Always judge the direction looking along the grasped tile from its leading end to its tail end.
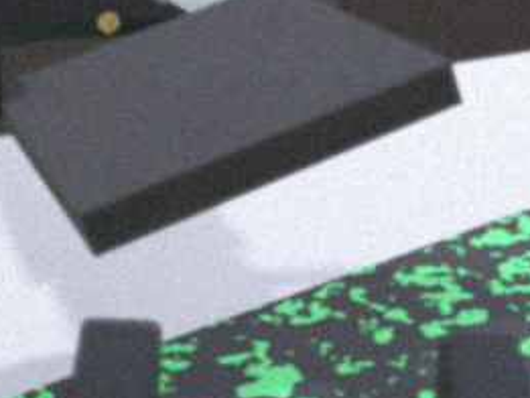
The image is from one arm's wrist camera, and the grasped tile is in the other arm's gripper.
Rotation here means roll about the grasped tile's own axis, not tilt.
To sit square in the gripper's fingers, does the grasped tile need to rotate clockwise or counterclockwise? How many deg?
17.5 degrees clockwise
